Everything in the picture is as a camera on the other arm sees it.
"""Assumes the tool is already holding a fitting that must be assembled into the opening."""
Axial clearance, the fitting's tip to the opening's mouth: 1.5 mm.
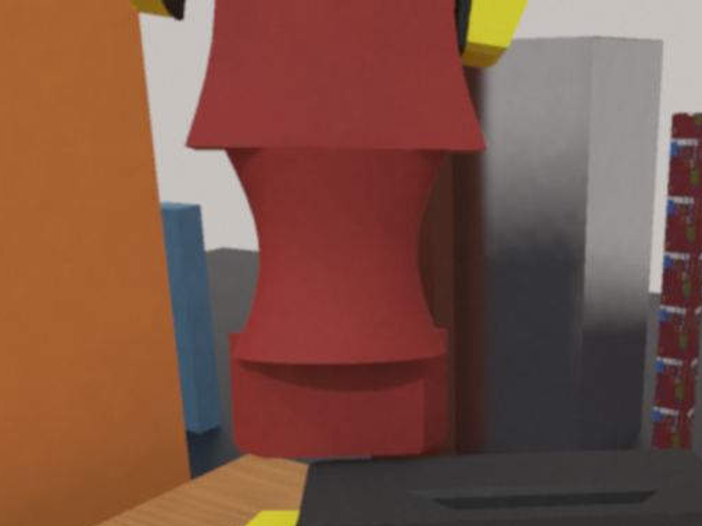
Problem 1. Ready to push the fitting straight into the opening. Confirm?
No. Swing the fitting's rear end 4° toward the camera, pivoting on its tip. Twist it 5° clockwise, as seen from its rear end. Move the fitting 29.1 mm right and 15.3 mm toward the camera. Then guide it straight in.
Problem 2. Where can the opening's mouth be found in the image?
(544, 495)
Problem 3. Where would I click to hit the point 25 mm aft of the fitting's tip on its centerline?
(339, 286)
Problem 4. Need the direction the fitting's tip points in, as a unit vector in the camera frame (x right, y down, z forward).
[-0.01, 0.97, 0.23]
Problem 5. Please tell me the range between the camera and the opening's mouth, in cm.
13.4 cm
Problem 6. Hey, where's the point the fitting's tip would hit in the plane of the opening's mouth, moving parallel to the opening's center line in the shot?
(343, 460)
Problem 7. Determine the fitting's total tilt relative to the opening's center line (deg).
4°
